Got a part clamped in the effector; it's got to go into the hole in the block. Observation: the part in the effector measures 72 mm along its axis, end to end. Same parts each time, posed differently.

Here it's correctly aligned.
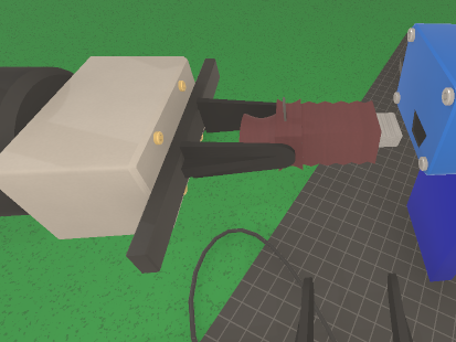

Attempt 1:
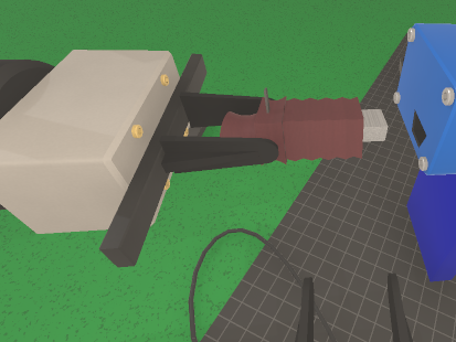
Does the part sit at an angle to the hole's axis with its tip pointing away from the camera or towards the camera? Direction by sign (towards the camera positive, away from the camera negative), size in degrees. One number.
3
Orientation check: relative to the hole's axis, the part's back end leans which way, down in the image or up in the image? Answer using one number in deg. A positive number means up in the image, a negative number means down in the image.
0
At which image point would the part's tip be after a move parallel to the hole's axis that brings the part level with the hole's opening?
(419, 125)

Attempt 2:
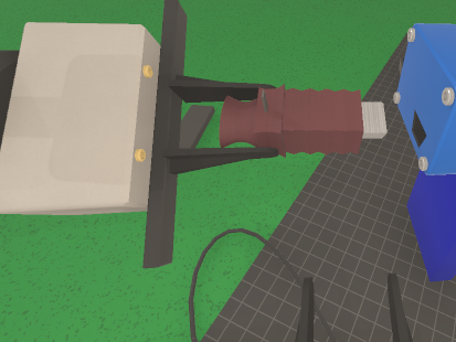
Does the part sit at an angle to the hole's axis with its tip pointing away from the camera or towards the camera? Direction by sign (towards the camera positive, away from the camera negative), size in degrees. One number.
3
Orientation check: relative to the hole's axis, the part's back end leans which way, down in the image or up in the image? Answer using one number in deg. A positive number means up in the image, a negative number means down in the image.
2
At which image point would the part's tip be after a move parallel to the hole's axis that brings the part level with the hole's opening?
(420, 122)

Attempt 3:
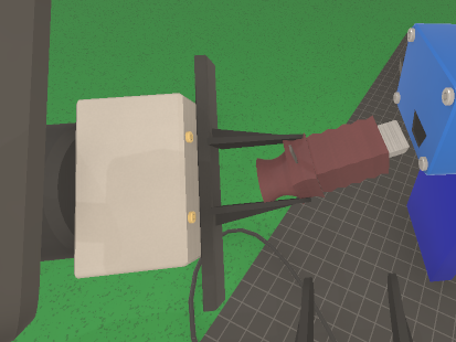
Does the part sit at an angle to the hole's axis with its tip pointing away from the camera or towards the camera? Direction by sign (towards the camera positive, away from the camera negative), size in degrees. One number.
3
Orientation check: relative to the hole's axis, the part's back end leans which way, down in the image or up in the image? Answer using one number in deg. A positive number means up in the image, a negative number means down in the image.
-15
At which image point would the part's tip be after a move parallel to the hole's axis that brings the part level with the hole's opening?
(415, 137)

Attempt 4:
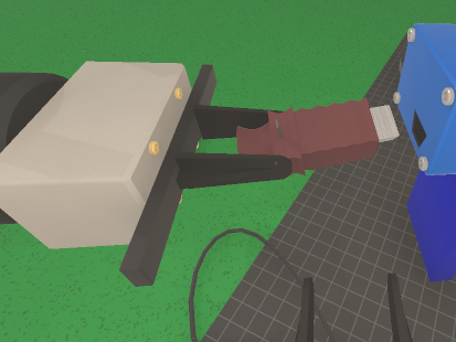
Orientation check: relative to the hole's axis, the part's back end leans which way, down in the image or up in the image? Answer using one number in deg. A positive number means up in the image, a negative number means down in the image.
-9
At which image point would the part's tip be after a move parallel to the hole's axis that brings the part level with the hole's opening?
(417, 124)

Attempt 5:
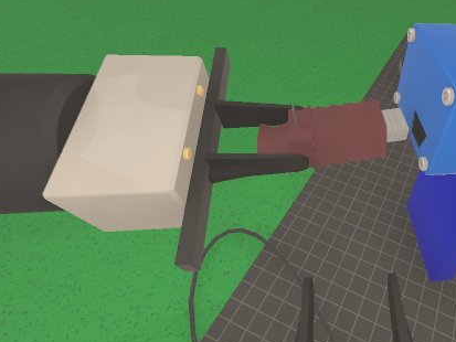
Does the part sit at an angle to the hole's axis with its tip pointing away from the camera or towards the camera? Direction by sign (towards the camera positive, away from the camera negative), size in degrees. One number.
5
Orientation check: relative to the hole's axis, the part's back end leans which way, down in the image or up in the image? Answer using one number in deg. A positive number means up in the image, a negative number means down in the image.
-6
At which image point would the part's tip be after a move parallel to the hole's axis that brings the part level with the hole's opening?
(413, 125)

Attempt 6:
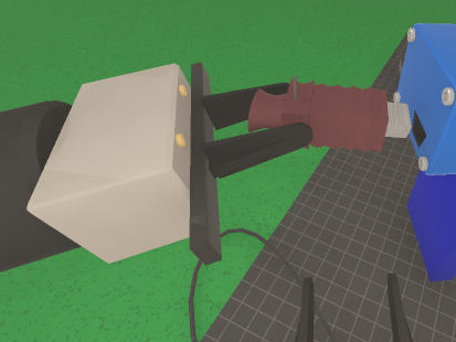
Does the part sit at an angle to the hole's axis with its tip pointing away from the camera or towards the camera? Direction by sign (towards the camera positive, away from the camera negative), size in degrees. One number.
7
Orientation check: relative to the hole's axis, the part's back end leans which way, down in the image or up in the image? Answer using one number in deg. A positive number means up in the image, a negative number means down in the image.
6
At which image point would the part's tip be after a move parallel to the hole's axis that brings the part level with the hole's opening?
(420, 122)

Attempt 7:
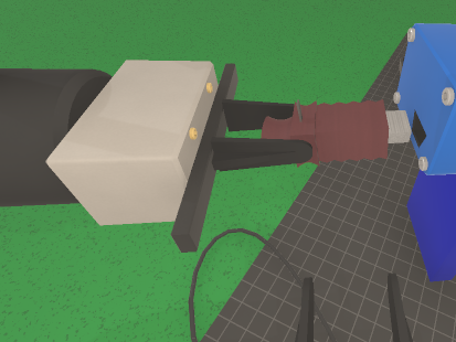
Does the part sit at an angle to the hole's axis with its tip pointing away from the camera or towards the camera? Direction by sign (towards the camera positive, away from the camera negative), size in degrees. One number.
8
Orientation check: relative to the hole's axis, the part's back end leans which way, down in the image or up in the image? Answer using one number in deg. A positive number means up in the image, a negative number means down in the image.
-2
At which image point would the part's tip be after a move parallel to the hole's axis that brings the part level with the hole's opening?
(414, 127)
